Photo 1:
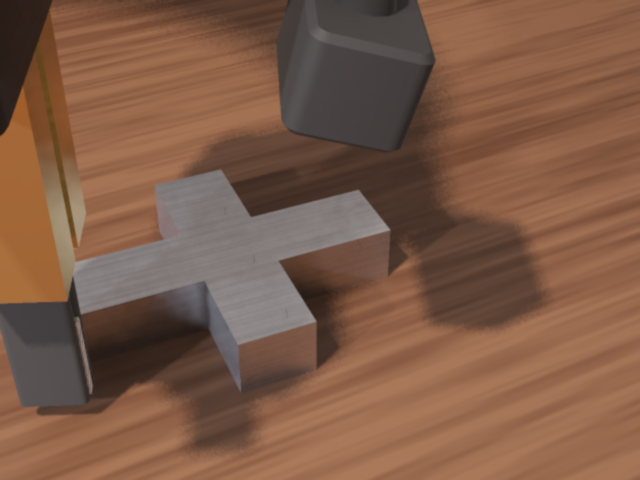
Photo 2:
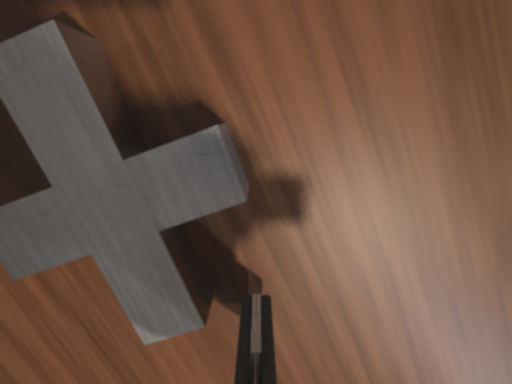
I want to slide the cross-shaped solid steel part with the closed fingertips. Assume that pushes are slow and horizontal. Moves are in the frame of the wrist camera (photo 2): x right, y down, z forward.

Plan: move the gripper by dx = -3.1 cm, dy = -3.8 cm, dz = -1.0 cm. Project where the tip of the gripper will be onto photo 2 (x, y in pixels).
(165, 214)

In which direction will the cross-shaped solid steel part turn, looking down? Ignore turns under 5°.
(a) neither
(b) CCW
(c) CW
a
